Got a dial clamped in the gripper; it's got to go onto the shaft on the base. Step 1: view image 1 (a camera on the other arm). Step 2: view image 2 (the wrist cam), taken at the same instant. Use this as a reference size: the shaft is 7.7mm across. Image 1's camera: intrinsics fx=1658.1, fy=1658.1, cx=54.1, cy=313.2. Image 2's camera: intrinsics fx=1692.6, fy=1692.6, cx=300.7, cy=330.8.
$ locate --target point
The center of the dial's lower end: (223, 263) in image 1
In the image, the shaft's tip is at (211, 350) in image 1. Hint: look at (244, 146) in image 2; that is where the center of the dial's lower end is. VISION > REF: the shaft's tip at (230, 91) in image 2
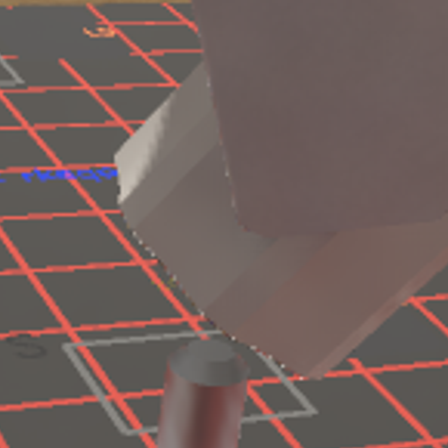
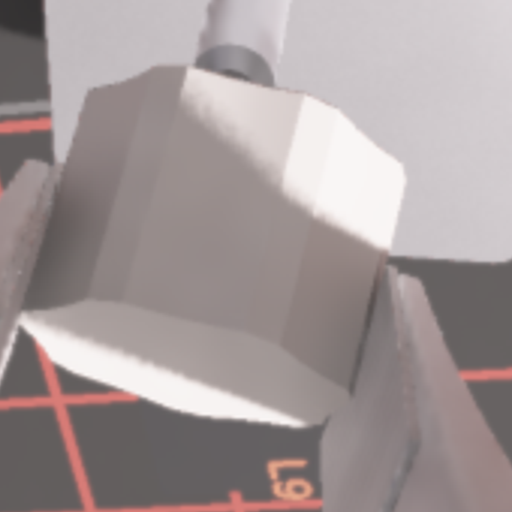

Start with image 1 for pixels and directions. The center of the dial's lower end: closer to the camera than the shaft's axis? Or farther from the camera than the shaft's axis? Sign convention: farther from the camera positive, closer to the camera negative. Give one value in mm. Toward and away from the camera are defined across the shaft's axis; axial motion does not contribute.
2

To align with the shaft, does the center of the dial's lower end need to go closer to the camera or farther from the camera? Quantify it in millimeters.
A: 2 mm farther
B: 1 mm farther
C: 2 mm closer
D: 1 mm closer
C

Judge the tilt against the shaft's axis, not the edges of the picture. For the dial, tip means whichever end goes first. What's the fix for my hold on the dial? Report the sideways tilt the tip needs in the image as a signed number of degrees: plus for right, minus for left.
34°
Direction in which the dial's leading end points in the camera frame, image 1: [-0.64, 0.65, 0.41]
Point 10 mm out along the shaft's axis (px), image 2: (217, 151)
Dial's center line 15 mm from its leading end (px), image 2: (200, 308)
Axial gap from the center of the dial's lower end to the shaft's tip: 8 mm
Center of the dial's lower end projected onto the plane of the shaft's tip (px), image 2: (253, 99)
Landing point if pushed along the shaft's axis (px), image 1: (212, 339)

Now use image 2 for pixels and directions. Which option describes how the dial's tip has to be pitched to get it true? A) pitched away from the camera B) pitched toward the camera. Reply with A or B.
A

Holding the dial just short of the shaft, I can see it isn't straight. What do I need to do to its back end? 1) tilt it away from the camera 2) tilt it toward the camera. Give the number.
2
